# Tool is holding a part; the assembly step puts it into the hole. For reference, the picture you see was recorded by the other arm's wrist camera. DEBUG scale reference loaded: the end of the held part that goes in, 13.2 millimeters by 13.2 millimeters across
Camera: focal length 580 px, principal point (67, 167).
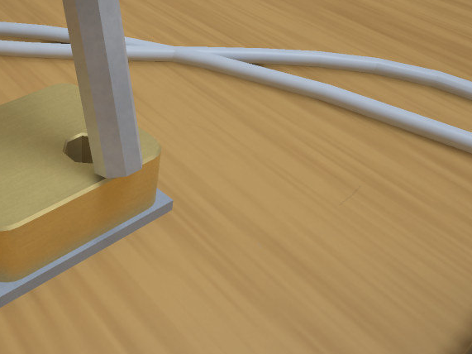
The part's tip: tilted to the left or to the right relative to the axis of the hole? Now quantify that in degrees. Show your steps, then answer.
Tip at (119, 166)
30 mm back along its center line: (101, 64)
If it were straight, that would be at (124, 73)
The difference has a component of 22.9 px to the left
At about 3.91 px/mm, that's 22.9 / 3.91 = 5.9 mm
Its top leans asin(5.9 / 30) = 11° that way, so its tip points to the right
Answer: Right, 11 deg
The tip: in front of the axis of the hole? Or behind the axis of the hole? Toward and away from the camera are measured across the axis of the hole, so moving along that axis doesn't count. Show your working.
Tip at (119, 166), hole at (88, 147)
Gap along the axis ≈ 2.1 mm
Pushed straight in, it lands at (118, 172)
Its miss has a component of 23.8 px toward the viewer
Scale that way ≈ 2.1 px/mm
Offset = 23.8 / 2.1 = 11.3 mm
Answer: In front
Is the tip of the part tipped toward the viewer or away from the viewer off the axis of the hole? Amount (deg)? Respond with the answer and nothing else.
Toward, 13 deg
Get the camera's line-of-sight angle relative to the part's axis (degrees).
65 deg
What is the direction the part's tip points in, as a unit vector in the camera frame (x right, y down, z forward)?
[0.19, 0.89, 0.41]
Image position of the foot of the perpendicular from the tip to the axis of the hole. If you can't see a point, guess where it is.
(88, 141)
